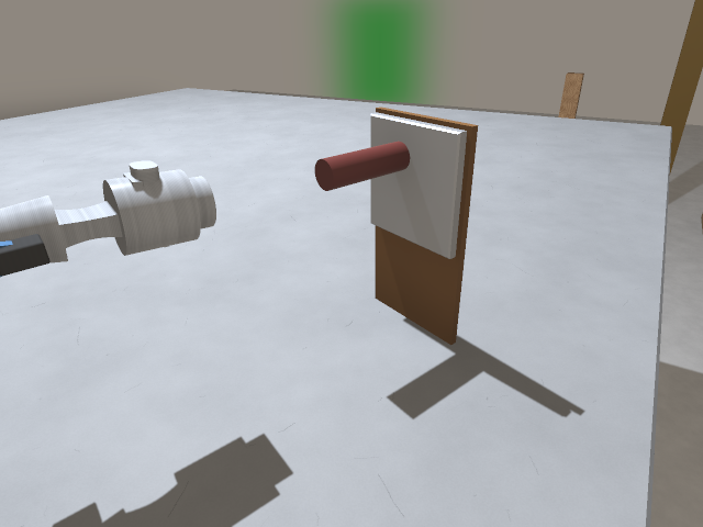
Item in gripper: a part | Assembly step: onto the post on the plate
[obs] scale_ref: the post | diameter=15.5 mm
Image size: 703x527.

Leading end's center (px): (206, 201)
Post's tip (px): (323, 175)
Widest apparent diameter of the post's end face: 33 px
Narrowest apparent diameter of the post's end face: 17 px
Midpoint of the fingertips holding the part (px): (36, 232)
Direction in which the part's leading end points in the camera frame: [0.80, -0.25, 0.54]
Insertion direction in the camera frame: [0.78, -0.31, 0.54]
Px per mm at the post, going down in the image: 2.1
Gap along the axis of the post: 54.7 mm
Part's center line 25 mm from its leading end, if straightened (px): (148, 216)
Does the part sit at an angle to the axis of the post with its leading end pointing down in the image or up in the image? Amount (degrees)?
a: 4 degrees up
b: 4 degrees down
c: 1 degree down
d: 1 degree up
b
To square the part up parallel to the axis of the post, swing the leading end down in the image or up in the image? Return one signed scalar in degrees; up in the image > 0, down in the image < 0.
+4
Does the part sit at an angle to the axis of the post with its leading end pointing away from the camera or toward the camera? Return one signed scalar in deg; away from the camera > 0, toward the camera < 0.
-1
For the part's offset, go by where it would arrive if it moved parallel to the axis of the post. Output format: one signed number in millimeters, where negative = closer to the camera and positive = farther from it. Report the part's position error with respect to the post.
12.4
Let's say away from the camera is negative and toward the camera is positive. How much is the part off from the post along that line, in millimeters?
-12.4 mm
